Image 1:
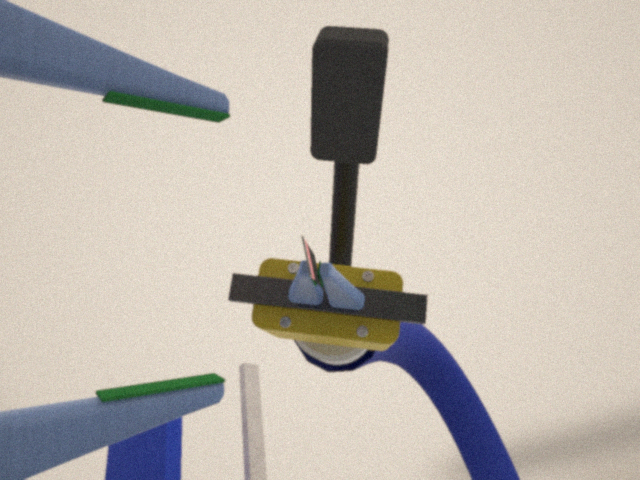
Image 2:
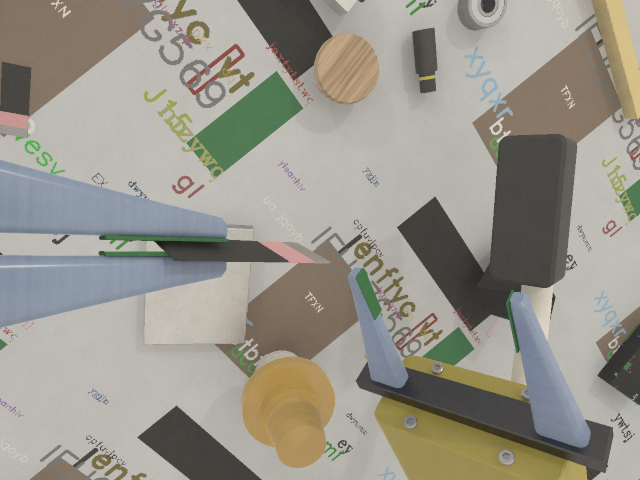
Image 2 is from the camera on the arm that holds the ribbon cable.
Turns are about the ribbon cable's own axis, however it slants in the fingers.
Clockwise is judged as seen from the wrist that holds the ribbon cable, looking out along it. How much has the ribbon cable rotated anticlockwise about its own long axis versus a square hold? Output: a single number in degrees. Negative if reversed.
-19

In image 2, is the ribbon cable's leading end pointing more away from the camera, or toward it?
away

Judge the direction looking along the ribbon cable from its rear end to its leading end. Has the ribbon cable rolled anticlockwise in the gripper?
no

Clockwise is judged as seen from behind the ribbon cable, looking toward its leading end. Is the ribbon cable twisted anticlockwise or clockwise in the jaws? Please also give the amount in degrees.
clockwise, 19°
